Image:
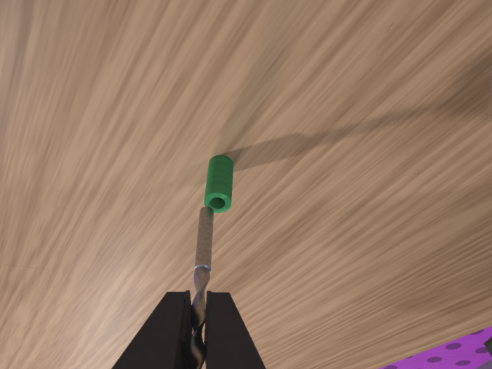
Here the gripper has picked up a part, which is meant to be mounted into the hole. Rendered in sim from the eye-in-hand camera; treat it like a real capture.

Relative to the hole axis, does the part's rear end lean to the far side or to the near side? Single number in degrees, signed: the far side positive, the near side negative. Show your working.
If it were straight, the part would be seen about 45° from end-on
It's seen about 42° from end-on
Its rear end leans 45 - 42 = 3° to the near side, so its leading end points to the far side
=> -3
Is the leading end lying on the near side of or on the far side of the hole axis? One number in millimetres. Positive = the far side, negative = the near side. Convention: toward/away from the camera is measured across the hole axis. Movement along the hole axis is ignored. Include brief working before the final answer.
Leading end at [206, 211], hole at [217, 203]
Gap along the axis ≈ 1.7 mm
Pushed straight in, it lands at [207, 207]
Its miss has a component of 5.8 px to the far side
Scale that way ≈ 1.96 px/mm
Offset = 5.8 / 1.96 = 3.0 mm
=> +3.0
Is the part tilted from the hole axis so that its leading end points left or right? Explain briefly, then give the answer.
Leading end at [206, 211]
50 mm back along its center line: [198, 330]
If it were straight, that would be at [192, 334]
The difference has a component of 5.4 px right
At about 3.55 px/mm, that's 5.4 / 3.55 = 1.5 mm
Its rear end leans asin(1.5 / 50) = 2° that way, so its leading end points left
=> Left
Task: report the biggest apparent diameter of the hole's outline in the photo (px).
15 px
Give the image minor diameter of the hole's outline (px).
11 px
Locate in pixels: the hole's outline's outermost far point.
[216, 208]
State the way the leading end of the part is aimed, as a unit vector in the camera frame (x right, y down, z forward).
[0.01, -0.73, 0.68]
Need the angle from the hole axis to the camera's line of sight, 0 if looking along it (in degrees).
43°
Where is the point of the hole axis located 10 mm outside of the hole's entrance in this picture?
[215, 222]
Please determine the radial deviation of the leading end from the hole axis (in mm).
4.7 mm
